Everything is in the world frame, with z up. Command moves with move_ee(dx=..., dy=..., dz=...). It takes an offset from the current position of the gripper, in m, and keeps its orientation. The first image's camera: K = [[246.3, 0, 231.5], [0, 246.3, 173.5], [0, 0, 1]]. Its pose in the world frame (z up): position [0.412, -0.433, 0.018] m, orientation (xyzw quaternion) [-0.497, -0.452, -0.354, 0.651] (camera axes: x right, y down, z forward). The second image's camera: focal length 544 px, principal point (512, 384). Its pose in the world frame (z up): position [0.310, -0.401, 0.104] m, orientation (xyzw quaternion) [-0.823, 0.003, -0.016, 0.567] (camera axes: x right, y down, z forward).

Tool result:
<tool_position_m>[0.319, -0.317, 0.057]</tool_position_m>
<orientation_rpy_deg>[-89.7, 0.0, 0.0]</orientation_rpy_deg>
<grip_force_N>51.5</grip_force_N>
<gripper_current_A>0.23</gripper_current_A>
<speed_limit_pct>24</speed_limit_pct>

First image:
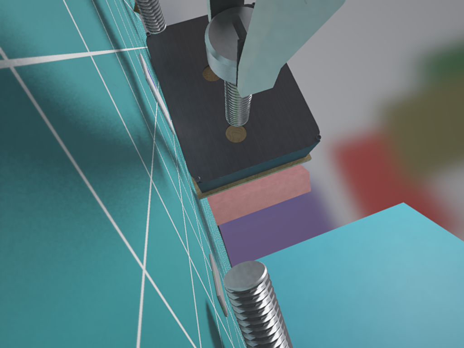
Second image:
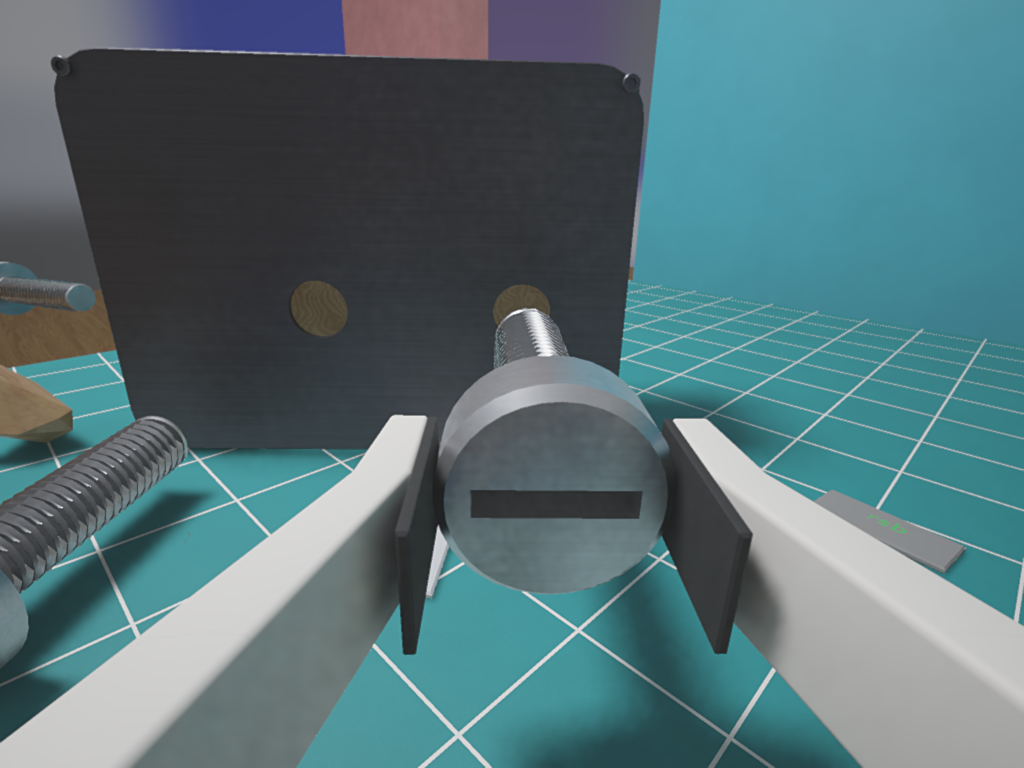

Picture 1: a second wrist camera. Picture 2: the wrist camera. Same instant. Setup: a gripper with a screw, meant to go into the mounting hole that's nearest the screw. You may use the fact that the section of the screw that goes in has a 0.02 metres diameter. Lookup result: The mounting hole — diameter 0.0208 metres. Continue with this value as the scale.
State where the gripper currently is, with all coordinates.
[0.319, -0.317, 0.057]

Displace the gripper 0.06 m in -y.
move_ee(dx=0.000, dy=-0.060, dz=0.000)

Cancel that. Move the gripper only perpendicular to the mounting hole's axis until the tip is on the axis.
move_ee(dx=0.000, dy=0.000, dz=0.000)
